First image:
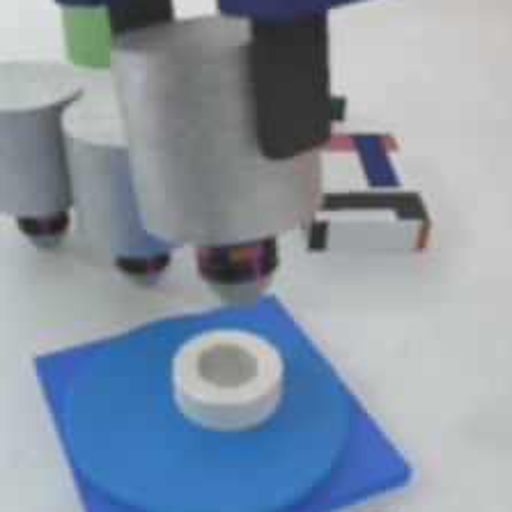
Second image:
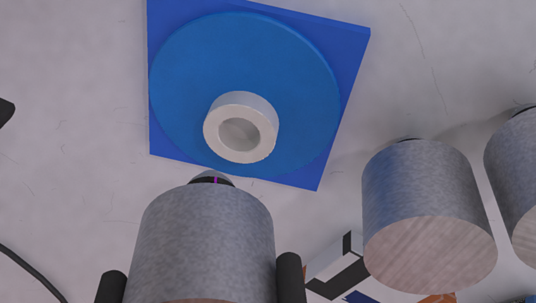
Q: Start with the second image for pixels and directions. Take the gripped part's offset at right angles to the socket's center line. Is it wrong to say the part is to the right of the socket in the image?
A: Yes

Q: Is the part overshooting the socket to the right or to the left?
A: left

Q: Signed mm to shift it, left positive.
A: -4.4 mm

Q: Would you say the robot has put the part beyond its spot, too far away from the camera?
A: Yes

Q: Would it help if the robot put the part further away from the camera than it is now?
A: No

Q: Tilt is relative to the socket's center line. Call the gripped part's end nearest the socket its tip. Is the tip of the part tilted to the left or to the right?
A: The tip is tilted to the left.

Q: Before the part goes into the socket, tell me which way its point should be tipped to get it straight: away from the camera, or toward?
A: Toward

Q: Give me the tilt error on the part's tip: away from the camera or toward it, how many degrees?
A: Away from the camera, 4°
